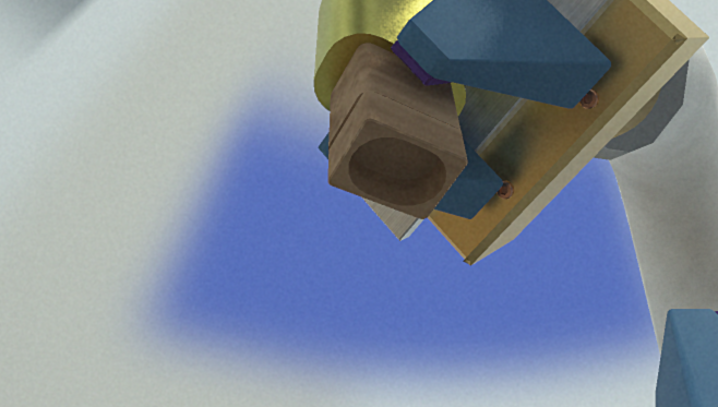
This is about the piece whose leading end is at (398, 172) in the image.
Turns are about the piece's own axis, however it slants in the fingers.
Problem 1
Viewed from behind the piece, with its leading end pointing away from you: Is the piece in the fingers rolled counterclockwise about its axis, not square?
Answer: no

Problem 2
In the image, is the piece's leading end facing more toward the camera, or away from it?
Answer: toward

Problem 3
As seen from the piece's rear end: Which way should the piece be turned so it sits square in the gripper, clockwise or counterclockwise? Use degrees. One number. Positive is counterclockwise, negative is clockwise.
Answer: 4

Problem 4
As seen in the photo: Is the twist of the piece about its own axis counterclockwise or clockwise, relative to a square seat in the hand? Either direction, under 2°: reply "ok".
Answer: counterclockwise

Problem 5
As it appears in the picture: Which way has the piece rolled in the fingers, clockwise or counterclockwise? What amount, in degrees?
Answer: 4° counterclockwise
